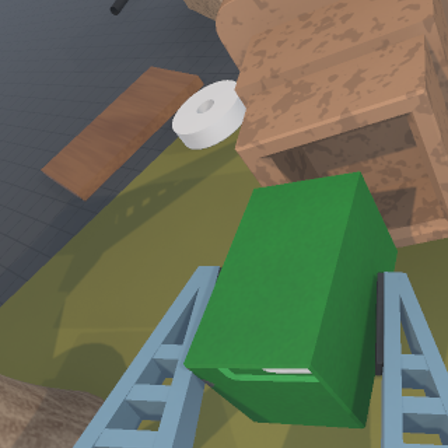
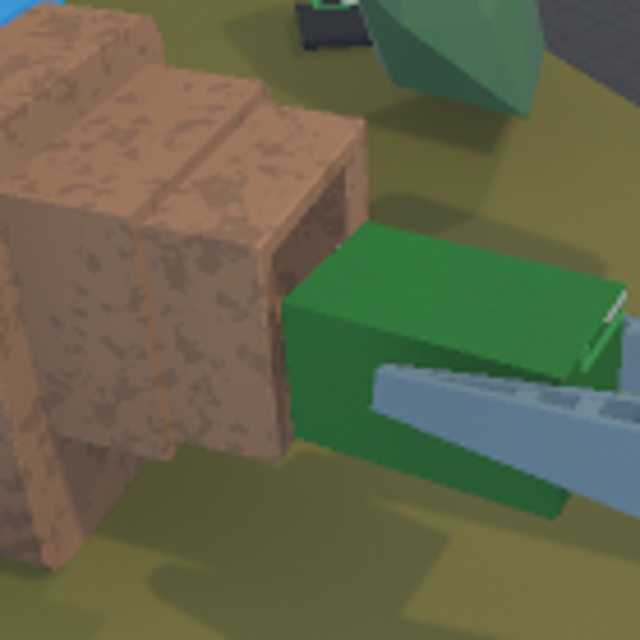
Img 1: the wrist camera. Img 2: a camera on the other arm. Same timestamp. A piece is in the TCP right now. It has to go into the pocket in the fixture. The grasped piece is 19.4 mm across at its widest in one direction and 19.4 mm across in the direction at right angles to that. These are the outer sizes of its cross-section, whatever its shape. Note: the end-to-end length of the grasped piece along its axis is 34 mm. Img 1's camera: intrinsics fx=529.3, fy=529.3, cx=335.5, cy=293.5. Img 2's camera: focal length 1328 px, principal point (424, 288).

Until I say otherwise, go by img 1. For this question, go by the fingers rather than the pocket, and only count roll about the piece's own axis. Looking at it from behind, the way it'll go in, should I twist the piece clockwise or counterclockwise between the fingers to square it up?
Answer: clockwise
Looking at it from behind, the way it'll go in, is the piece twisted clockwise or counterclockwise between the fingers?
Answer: counterclockwise
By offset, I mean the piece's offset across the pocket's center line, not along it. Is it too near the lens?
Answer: No
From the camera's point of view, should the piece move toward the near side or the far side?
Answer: Toward the near side.
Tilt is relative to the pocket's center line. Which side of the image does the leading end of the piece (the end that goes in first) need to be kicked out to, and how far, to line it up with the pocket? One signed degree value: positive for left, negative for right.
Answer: 7°
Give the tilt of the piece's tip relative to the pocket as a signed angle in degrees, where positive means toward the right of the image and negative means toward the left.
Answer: +7°
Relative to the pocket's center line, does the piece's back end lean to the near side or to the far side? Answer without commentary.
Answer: far side
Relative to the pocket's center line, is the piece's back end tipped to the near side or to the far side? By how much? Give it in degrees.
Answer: 2° to the far side
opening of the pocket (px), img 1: (360, 194)
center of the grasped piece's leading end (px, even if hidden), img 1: (328, 219)
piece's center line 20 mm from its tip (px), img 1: (300, 316)
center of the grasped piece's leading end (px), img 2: (327, 327)
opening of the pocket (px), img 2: (323, 288)
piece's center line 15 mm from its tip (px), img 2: (439, 358)
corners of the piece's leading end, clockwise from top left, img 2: (279, 301), (361, 224), (367, 349), (292, 432)
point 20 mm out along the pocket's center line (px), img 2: (477, 319)
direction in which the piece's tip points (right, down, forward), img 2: [-0.89, -0.23, 0.39]
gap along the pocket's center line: 3 mm
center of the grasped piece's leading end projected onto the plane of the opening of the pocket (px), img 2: (303, 322)
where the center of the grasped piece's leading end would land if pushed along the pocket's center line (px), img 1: (330, 206)
